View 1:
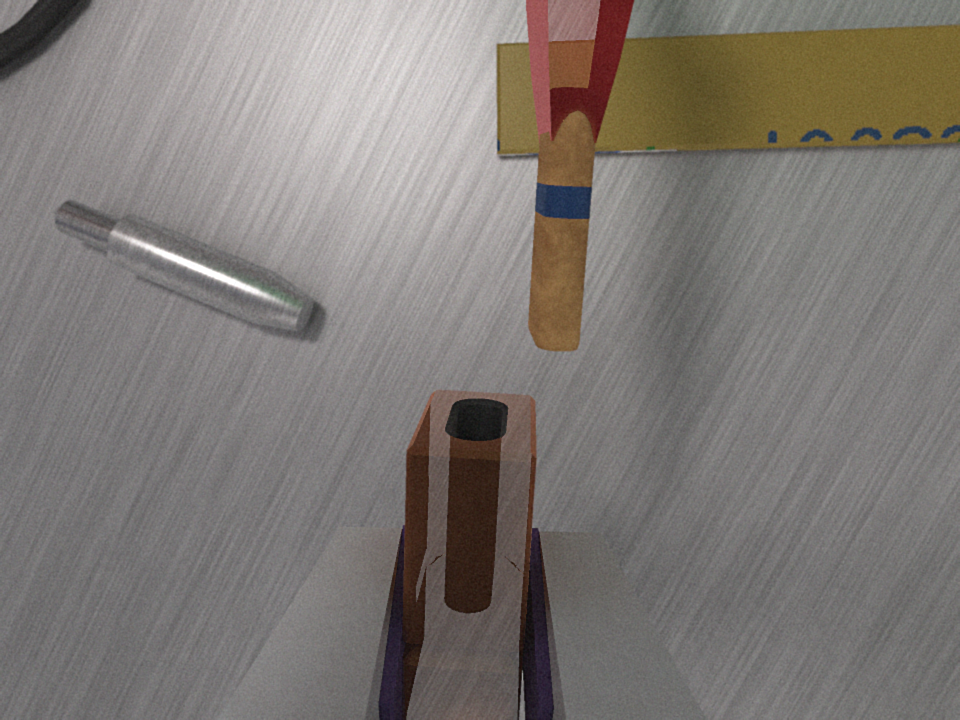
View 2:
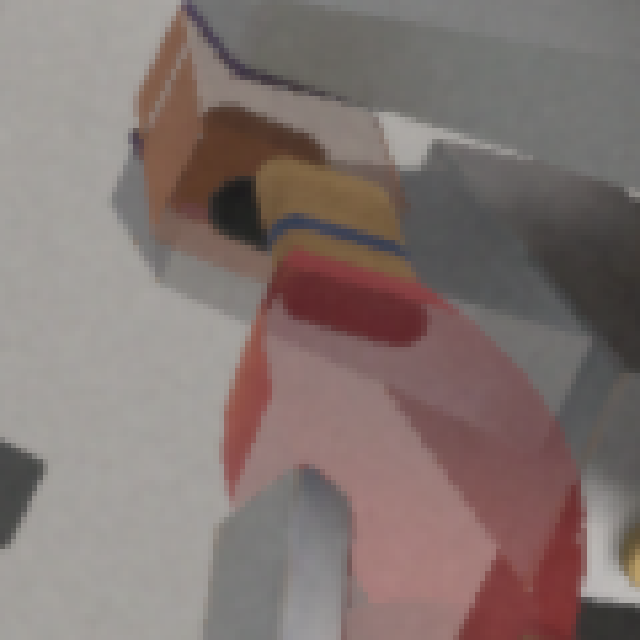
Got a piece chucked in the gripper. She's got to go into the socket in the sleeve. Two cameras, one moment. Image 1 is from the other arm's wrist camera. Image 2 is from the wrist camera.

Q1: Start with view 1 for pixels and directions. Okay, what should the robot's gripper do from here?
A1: Twist the piece 6 deg clockwise, as seen from its rear end. Shift the piece 4.8 mm to the left. Then push it straight in.
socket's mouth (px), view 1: (478, 417)
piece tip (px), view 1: (552, 338)
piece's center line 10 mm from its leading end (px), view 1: (562, 187)
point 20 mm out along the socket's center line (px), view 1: (491, 118)
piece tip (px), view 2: (322, 191)
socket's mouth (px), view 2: (281, 223)
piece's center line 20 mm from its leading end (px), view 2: (365, 345)
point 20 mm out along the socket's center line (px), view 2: (316, 374)
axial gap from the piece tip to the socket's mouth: 5.9 mm
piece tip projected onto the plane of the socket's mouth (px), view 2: (311, 152)
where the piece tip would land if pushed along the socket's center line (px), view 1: (546, 421)
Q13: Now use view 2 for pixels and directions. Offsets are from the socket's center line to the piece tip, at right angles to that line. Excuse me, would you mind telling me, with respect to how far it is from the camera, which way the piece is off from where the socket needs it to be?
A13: Too near the camera
